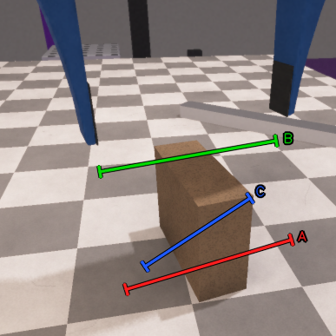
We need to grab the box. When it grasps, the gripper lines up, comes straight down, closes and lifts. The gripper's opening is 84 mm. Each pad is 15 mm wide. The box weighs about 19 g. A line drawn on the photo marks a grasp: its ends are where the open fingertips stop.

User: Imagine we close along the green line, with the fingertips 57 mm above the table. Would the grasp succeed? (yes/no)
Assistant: no
